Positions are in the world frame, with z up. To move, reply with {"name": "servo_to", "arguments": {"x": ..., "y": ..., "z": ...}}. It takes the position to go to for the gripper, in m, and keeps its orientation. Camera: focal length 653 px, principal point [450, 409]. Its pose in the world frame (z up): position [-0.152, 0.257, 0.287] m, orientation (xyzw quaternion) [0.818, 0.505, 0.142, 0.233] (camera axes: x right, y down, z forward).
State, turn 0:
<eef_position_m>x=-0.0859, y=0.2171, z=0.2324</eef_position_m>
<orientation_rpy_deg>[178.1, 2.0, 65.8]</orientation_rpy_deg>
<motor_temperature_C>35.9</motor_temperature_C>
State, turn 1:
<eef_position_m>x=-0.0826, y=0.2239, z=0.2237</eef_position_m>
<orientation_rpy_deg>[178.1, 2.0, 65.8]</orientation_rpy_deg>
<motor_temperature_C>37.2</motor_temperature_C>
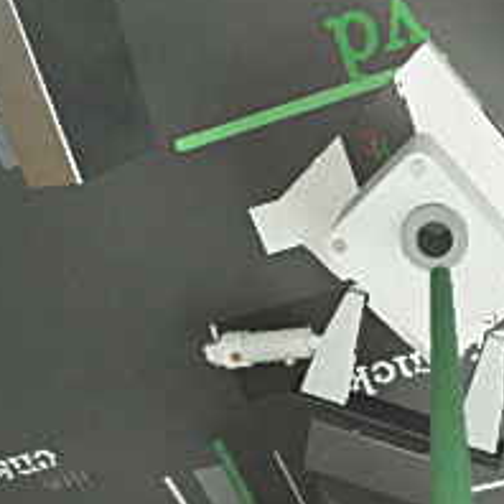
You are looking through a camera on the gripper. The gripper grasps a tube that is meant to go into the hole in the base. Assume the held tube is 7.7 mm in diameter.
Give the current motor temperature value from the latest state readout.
37.2 C

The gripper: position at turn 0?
x=-0.0859, y=0.2171, z=0.2324

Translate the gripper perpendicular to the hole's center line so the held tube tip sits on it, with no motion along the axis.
{"name": "servo_to", "arguments": {"x": -0.0890, "y": 0.2245, "z": 0.2237}}
